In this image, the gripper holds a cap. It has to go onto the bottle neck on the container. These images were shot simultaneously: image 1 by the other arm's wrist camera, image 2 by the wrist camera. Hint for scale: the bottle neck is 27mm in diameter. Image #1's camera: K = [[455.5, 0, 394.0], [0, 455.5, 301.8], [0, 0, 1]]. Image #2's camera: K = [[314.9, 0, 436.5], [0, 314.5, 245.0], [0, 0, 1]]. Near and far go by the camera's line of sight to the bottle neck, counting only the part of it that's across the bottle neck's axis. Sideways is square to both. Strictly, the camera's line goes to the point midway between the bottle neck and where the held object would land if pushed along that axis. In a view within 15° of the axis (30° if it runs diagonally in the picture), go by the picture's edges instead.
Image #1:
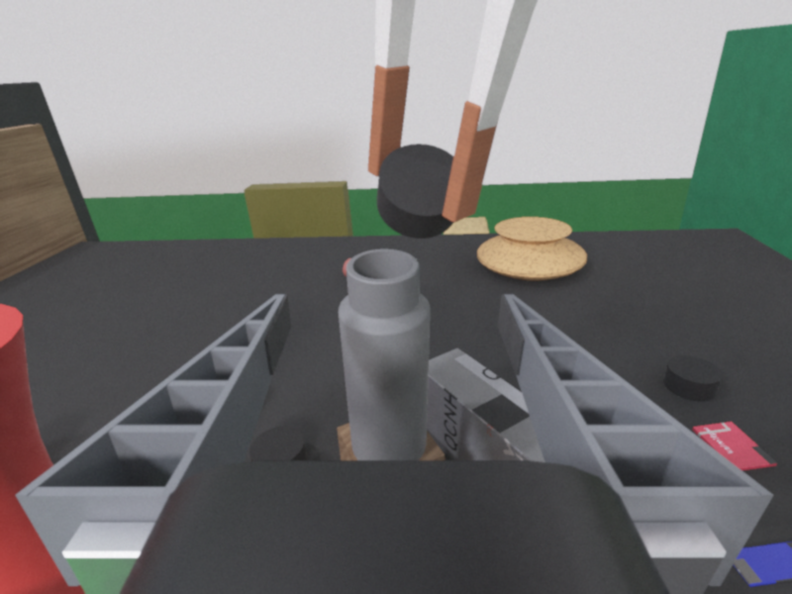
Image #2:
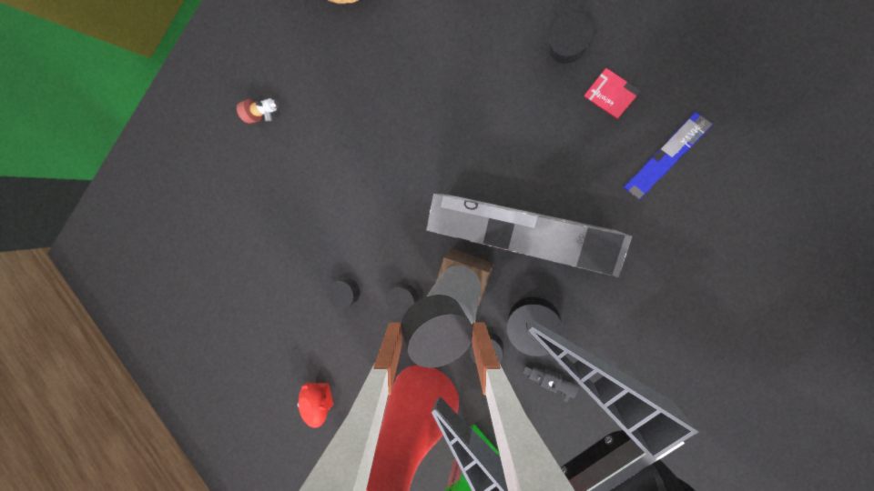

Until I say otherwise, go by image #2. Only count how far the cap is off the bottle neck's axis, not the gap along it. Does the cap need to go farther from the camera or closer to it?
Farther from the camera, by 16.7 mm.
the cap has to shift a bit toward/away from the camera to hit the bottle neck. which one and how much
away, 16.7 mm
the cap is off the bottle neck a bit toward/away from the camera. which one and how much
toward, 16.7 mm
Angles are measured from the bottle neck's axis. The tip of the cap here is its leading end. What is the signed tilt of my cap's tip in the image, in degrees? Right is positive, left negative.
-33°
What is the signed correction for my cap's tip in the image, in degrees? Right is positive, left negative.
33°
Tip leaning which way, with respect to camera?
Toward the camera.
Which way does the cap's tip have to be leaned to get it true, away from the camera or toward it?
Away
